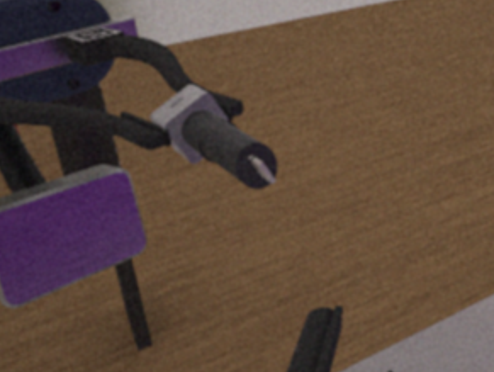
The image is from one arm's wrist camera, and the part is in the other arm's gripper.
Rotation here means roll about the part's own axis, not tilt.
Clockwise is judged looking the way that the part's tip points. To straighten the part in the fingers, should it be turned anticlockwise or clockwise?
anticlockwise

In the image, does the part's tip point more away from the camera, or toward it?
toward

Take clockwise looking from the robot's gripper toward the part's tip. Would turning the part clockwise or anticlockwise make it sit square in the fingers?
anticlockwise

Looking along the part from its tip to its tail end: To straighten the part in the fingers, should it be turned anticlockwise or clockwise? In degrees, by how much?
24° clockwise
